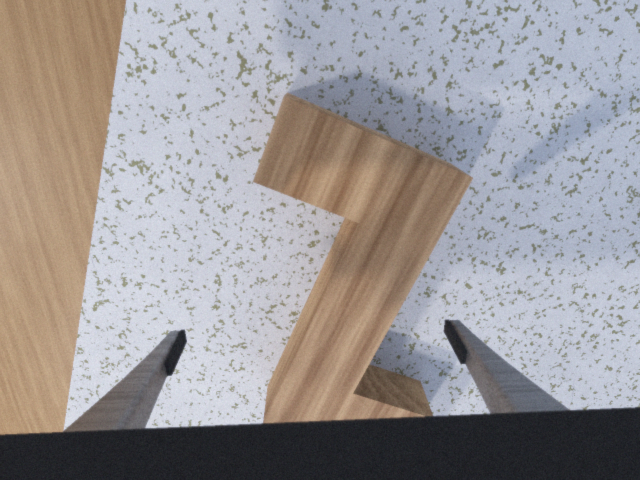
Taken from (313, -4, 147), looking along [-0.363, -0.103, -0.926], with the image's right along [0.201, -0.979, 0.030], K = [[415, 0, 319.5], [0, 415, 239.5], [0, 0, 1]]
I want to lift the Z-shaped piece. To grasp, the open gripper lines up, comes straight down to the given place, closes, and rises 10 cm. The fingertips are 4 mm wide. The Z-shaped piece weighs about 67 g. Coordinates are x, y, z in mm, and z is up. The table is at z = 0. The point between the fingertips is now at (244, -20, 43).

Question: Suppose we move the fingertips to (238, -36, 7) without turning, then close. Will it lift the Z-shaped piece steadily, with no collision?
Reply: Yes.

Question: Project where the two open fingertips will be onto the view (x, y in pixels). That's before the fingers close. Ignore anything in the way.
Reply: (253, 299) and (450, 292)

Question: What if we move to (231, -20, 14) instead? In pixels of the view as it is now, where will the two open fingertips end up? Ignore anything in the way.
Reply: (204, 316) and (409, 309)

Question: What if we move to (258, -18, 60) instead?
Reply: (165, 327) and (475, 315)

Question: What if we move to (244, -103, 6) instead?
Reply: (424, 312) and (613, 305)

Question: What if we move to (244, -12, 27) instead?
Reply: (174, 302) and (405, 293)
